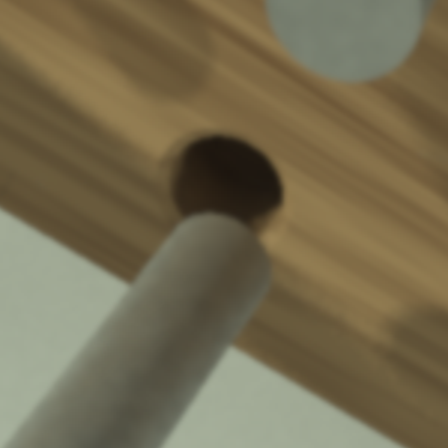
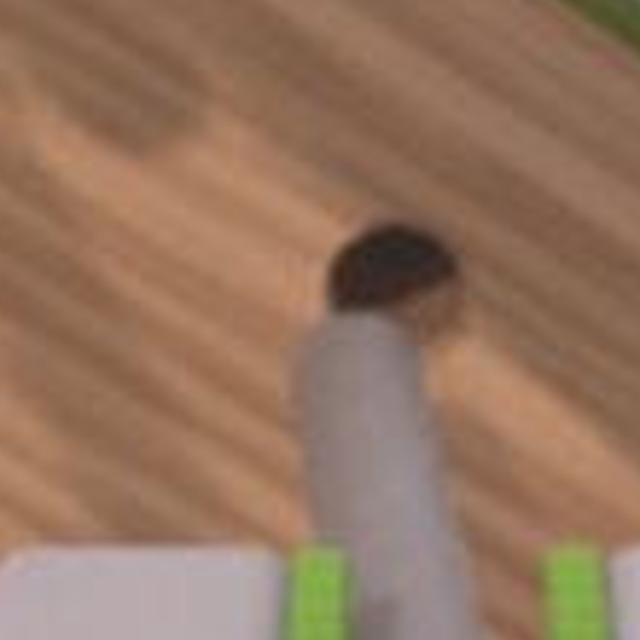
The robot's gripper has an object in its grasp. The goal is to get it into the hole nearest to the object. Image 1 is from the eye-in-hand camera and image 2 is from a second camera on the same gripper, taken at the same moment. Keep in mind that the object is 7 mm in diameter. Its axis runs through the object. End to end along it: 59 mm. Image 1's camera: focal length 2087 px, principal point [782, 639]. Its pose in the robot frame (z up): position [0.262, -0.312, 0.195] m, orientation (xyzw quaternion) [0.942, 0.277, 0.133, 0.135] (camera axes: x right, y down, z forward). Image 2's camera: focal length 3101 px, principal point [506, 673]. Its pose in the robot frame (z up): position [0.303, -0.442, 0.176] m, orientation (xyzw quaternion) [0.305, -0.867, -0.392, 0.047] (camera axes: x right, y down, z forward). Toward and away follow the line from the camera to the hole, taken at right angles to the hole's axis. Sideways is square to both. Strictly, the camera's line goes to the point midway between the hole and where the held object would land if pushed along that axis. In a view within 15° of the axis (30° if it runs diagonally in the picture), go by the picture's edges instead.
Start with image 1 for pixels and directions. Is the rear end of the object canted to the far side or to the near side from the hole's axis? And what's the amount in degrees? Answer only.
Far side, 5.3°
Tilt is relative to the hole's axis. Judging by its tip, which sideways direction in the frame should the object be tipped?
Left
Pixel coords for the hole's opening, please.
[224, 193]
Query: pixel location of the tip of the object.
[220, 262]
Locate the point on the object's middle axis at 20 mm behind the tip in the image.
[110, 412]
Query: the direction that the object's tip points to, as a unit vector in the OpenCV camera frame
[0.10, -0.59, 0.80]
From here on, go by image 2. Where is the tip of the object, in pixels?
[353, 373]
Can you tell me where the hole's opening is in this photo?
[394, 296]
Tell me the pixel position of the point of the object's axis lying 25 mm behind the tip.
[397, 586]
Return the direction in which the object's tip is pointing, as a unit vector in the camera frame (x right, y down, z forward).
[-0.12, -0.48, 0.87]
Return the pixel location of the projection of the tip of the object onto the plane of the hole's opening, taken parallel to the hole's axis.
[357, 289]
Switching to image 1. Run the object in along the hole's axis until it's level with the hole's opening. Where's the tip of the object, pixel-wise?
[254, 200]
